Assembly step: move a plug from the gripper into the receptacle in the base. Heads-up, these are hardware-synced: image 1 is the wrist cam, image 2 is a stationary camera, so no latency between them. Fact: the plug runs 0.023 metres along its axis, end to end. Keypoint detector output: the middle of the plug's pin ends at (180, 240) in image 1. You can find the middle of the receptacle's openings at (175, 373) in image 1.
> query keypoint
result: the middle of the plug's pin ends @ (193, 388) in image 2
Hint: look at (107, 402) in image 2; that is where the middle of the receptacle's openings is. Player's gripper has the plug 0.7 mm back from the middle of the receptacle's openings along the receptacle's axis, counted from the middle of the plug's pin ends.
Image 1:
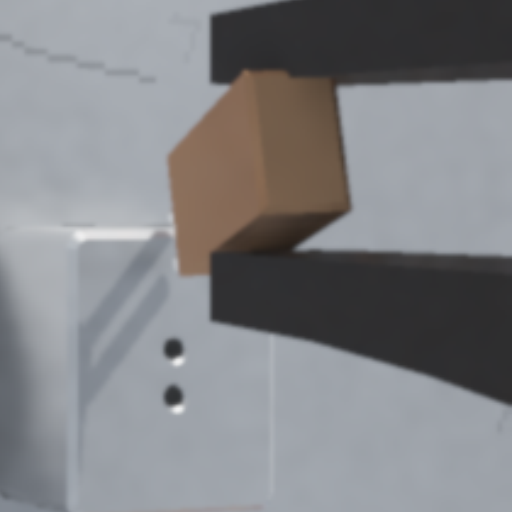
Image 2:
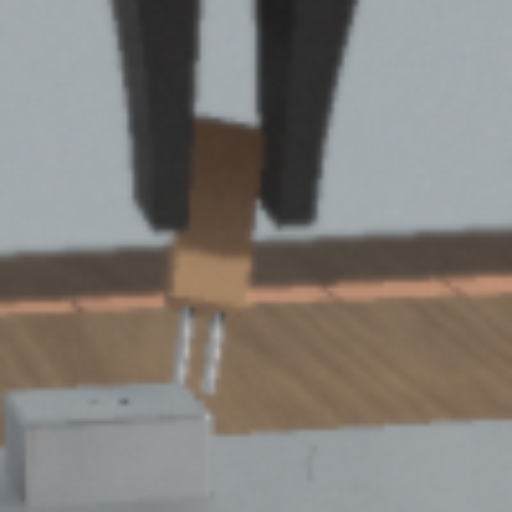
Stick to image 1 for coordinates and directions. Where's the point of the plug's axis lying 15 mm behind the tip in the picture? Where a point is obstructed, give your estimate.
(251, 179)

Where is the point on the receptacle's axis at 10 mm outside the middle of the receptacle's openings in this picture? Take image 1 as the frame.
(314, 395)

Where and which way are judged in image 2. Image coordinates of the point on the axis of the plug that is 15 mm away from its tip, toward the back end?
(215, 215)

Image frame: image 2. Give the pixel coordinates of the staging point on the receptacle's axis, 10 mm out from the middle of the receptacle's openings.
(105, 281)

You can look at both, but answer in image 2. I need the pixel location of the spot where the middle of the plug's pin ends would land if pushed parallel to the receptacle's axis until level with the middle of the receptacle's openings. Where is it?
(193, 397)

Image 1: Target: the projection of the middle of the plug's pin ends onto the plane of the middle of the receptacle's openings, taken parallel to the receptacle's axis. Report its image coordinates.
(172, 239)

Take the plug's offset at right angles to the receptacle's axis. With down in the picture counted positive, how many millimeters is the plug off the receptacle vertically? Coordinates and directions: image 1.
-7 mm

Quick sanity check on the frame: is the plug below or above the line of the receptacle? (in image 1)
Above

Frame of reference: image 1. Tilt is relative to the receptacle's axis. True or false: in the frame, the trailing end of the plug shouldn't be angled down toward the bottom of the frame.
False

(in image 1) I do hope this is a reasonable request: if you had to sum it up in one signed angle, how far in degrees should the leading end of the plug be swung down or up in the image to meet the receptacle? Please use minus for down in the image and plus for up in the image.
+10°

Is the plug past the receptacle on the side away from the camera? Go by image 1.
No

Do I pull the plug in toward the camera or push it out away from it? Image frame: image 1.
Push it out away from the camera, 1 mm.

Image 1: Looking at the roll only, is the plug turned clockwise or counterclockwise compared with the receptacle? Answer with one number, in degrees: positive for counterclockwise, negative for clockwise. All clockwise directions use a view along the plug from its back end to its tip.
0

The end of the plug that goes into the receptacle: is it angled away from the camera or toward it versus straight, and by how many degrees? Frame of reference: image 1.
Away from the camera, 27°

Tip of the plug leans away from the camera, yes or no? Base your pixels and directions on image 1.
Yes
